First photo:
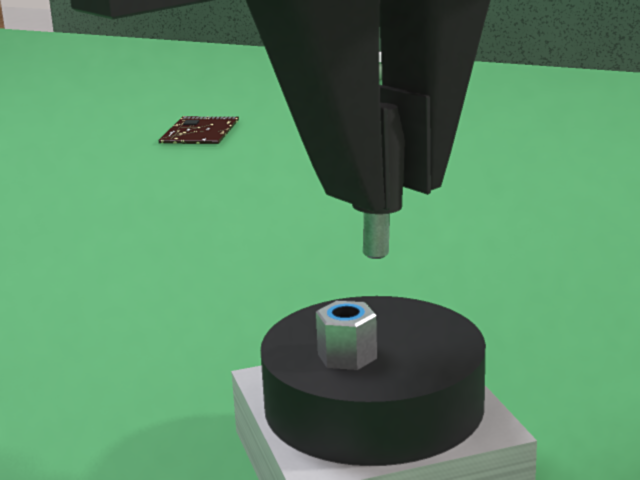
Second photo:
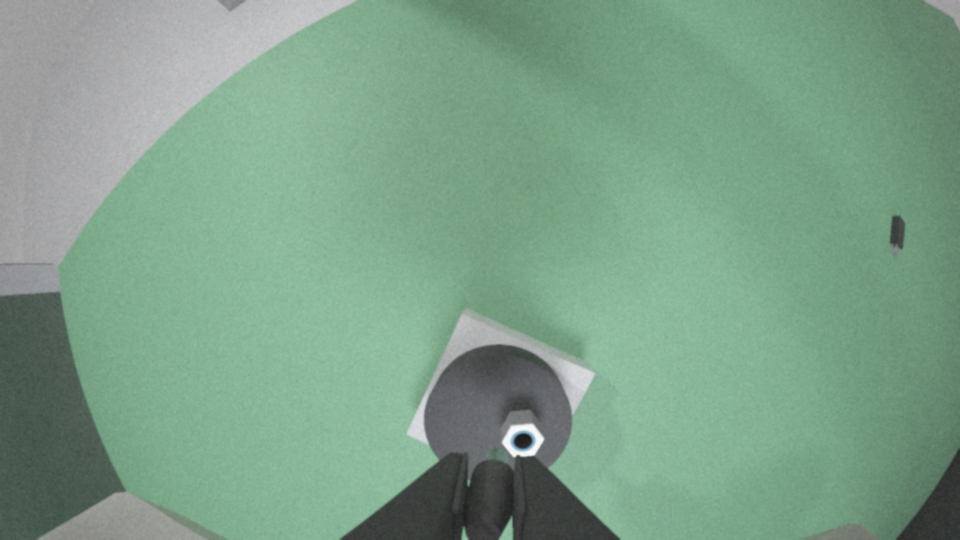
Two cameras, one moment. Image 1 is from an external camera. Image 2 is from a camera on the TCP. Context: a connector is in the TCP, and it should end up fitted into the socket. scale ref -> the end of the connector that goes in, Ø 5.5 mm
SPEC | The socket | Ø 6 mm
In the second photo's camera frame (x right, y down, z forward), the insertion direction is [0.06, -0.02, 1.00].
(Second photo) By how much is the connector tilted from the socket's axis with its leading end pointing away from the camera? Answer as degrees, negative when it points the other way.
1
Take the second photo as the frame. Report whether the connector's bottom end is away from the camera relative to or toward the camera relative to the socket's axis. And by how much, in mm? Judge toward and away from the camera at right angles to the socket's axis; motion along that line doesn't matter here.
toward, 2.1 mm
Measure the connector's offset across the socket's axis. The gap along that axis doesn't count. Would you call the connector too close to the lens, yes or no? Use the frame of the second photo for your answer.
Yes
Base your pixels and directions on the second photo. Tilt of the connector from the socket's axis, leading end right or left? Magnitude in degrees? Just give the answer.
right, 4°
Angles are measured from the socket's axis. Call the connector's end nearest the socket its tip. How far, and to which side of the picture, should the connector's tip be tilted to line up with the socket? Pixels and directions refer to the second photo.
4° to the left
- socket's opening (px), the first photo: (345, 312)
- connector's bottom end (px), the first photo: (375, 255)
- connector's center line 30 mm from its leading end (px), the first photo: (380, 116)
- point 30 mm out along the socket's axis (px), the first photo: (341, 177)
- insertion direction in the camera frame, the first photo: [0.04, 0.92, 0.38]
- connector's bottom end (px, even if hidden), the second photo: (497, 454)
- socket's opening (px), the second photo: (523, 441)
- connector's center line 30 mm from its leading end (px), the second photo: (483, 527)
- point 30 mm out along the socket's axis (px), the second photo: (529, 502)
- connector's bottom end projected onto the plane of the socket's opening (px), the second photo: (497, 436)
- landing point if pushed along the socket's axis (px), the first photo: (376, 303)
